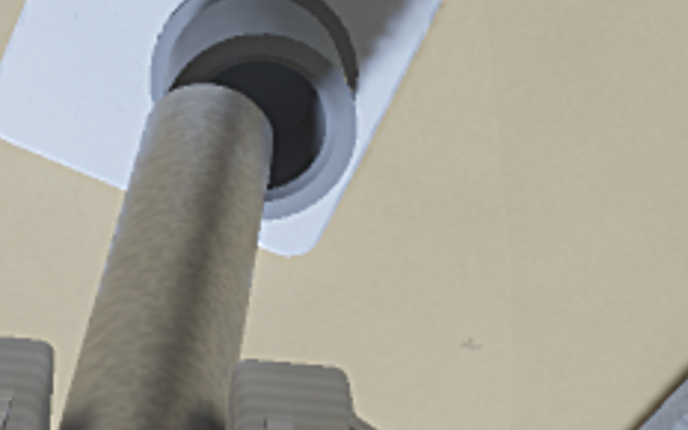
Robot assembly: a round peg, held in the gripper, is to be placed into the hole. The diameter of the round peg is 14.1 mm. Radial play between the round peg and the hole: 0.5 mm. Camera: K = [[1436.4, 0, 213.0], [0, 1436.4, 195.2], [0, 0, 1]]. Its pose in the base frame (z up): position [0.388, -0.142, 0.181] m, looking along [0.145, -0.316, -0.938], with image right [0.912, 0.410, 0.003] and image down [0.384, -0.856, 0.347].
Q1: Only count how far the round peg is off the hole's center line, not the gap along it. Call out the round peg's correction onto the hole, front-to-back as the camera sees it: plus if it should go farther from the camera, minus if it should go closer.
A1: +0.9 mm

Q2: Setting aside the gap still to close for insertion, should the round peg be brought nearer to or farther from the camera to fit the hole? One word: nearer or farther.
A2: farther

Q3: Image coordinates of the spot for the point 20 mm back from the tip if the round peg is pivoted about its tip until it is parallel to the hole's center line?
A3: (210, 195)

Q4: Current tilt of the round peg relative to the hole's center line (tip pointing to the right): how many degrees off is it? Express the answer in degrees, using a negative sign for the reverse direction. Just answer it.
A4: +8

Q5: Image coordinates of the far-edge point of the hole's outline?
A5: (261, 193)

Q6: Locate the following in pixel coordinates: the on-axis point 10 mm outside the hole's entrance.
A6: (262, 158)

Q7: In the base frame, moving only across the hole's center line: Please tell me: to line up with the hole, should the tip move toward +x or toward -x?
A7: +x

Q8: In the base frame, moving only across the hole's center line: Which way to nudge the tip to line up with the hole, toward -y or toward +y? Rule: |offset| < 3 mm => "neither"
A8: neither

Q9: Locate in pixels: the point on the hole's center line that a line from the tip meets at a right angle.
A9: (259, 137)

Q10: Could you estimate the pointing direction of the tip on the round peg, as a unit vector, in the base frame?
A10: [-0.01, 0.32, -0.95]

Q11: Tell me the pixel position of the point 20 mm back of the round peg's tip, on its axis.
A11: (184, 248)

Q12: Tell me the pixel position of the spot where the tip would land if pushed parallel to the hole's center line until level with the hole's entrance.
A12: (210, 124)

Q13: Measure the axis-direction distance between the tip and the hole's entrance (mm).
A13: 2.9

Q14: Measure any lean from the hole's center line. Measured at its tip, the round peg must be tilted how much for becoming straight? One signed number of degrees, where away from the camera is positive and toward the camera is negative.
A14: +17°

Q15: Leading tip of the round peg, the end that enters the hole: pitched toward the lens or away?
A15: Toward the lens

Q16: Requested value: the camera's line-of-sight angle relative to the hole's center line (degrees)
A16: 18

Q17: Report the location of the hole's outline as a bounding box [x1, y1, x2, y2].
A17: [190, 63, 327, 193]

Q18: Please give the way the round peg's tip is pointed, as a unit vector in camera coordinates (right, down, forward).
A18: [0.12, -0.61, 0.79]

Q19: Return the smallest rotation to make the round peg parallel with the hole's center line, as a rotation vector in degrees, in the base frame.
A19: [-19, 0, 0]

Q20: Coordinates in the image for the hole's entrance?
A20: (258, 129)
